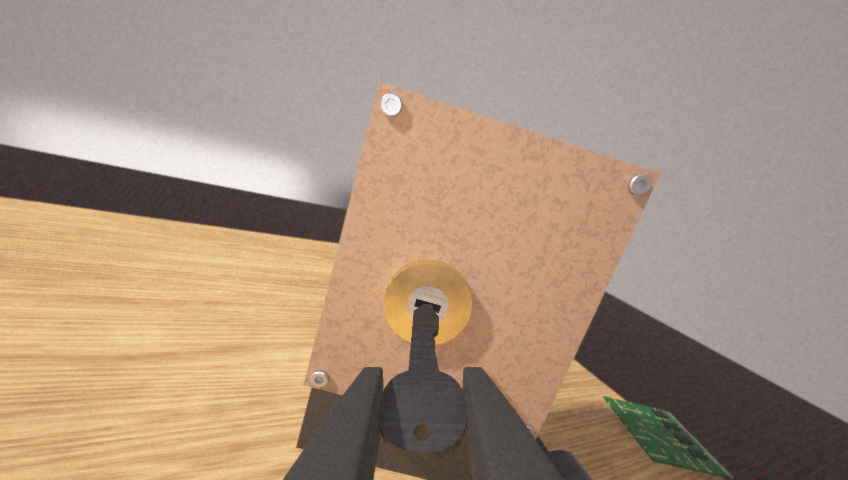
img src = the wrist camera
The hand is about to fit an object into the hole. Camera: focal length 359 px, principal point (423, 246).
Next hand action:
Tilt the object's tail end 3° right and 21° towards the camera, pivoting on its tip. Roll it 17° clockwise, as seen from its tail end. Shift the object 2.9 mm away from the camera. Then slide it straight in.

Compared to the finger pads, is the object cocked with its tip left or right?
right
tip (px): (427, 307)
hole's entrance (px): (427, 306)
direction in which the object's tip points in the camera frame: [0.04, -0.59, 0.81]
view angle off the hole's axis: 25°
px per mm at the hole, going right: 2.9
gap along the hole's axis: 7.4 mm
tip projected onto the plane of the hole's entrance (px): (427, 298)
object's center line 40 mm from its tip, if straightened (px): (429, 384)
